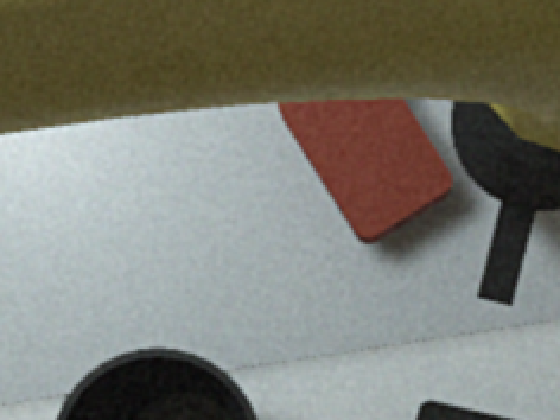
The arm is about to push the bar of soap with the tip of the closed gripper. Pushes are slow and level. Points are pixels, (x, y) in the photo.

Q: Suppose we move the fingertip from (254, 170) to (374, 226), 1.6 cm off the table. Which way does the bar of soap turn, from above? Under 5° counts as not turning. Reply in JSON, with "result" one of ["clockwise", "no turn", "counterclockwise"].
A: {"result": "counterclockwise"}
